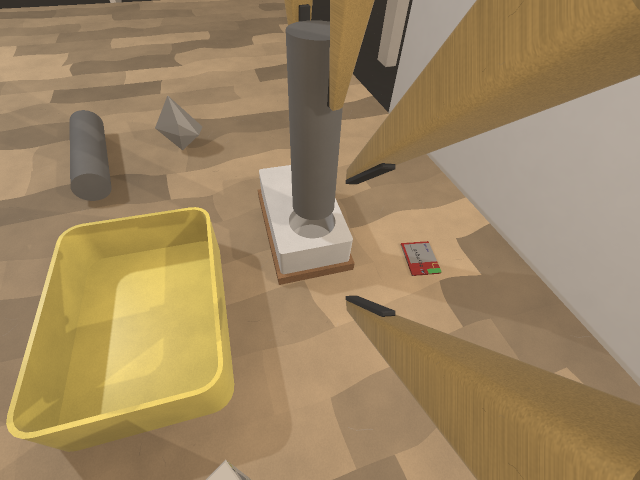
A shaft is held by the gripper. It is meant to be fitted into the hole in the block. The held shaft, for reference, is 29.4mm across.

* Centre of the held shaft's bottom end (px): x=313, y=205
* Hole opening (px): x=312, y=220
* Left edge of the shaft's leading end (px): x=292, y=205
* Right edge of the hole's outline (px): x=335, y=221
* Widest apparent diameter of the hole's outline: 46 px
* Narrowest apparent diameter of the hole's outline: 34 px
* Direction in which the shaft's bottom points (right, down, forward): [-0.03, 0.67, 0.74]
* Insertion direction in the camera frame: [-0.04, 0.64, 0.77]
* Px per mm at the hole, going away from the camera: 1.0
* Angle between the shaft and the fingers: 3 degrees
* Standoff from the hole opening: 17 mm
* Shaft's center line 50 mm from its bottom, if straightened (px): x=316, y=144
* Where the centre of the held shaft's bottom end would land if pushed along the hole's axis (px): x=312, y=221
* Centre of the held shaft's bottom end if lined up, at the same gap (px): x=312, y=204

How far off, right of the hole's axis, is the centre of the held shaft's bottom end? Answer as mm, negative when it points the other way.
1

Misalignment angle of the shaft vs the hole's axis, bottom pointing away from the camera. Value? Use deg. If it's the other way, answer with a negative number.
-3

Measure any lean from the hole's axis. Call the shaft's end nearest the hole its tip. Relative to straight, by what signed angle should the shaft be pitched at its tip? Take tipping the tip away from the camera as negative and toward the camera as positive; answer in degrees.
-3°
